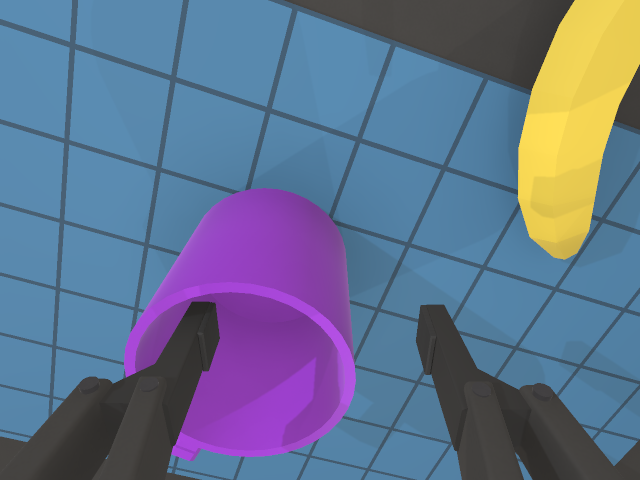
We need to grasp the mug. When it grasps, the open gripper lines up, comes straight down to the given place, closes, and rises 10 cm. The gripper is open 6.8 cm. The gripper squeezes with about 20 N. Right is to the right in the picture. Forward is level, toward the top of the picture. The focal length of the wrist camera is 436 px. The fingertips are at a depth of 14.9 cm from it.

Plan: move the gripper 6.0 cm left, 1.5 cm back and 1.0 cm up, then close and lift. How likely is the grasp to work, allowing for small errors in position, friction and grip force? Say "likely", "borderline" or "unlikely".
borderline

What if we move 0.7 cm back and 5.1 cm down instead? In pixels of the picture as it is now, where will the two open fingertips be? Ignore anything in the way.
[245, 264] and [395, 265]

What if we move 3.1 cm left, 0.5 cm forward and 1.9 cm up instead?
[97, 345] and [325, 348]

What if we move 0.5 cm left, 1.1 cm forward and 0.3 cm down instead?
[202, 288] and [404, 291]

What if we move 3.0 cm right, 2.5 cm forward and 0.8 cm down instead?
[304, 245] and [511, 247]

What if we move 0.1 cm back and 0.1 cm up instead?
[217, 324] and [417, 327]

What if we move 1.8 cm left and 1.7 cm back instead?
[174, 357] and [363, 360]

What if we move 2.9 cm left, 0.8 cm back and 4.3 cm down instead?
[175, 274] and [330, 276]

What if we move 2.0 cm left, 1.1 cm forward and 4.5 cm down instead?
[192, 232] and [353, 234]
